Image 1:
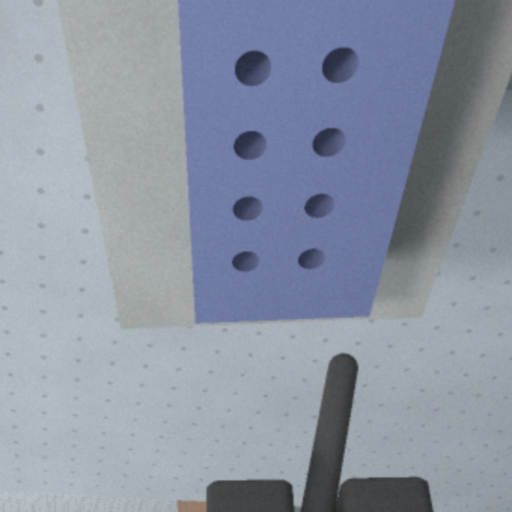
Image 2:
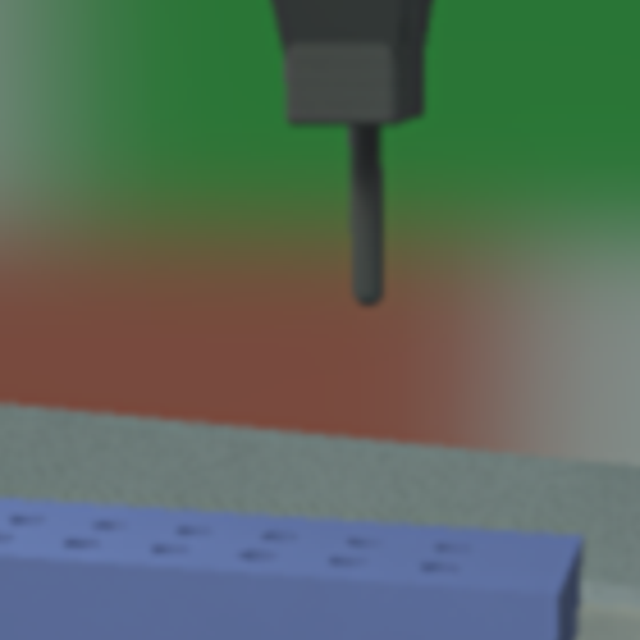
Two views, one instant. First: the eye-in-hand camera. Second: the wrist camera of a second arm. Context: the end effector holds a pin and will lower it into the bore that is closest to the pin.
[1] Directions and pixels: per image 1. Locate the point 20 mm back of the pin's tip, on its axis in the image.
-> (322, 484)

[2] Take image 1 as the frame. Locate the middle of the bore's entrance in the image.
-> (319, 206)

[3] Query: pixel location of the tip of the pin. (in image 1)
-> (345, 356)

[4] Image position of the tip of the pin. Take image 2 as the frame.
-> (368, 305)

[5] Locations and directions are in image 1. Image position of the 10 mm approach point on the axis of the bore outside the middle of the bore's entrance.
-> (327, 251)

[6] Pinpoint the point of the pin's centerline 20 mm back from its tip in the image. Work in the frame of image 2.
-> (365, 146)

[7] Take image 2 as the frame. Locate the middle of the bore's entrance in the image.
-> (366, 542)

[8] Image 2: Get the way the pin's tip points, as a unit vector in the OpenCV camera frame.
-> [-0.01, 0.85, 0.53]

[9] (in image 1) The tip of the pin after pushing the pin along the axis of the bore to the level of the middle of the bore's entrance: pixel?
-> (319, 204)

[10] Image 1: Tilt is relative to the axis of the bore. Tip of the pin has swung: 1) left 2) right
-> 2

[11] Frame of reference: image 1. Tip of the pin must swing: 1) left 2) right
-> 1

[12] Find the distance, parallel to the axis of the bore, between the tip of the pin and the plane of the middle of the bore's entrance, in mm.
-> 30 mm

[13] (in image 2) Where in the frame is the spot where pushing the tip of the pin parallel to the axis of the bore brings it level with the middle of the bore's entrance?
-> (364, 542)

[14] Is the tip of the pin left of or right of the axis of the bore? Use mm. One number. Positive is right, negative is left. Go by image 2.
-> 0
